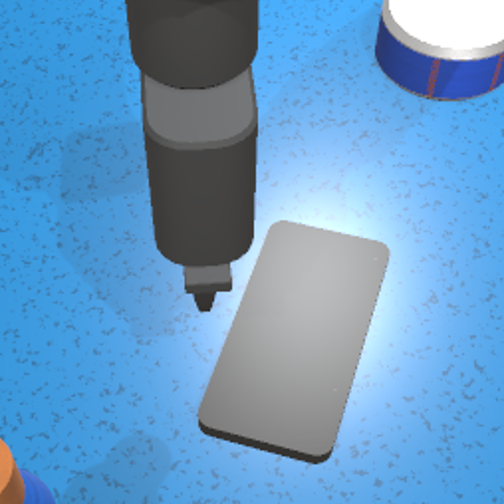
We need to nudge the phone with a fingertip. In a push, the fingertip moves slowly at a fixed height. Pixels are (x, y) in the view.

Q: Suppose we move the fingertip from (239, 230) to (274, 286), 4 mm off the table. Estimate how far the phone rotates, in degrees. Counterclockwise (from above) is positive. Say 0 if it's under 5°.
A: -10
